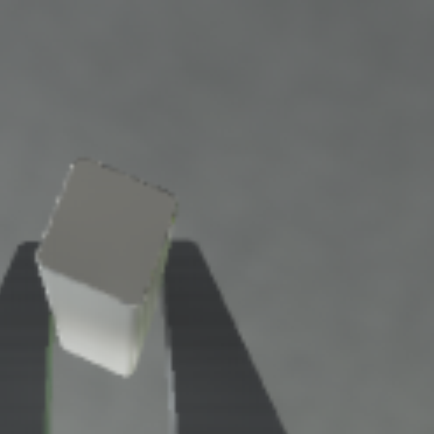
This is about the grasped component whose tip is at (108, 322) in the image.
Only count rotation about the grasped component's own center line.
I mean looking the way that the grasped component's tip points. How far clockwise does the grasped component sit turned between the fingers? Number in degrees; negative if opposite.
22.6

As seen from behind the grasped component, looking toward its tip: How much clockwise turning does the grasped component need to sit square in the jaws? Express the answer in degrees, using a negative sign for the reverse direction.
-22.6

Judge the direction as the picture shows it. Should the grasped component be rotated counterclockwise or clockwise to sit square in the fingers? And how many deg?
counterclockwise, 22.6°

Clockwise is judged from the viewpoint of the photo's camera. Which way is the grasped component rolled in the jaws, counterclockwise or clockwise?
clockwise
